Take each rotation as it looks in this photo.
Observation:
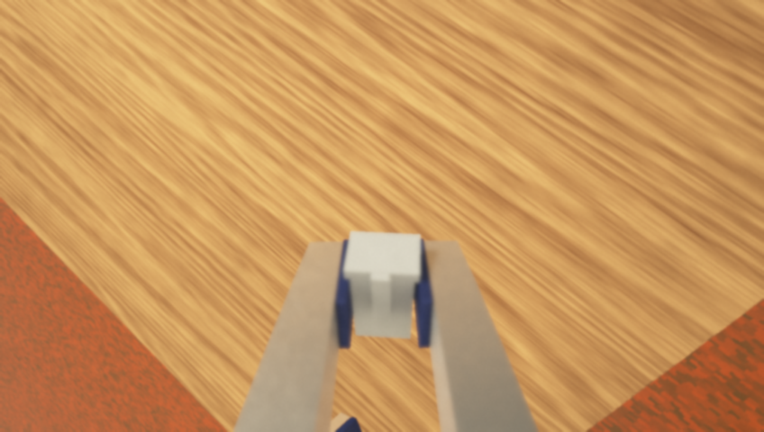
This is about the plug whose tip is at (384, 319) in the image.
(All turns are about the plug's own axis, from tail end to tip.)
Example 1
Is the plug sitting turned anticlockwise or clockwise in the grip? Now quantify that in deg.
5° clockwise
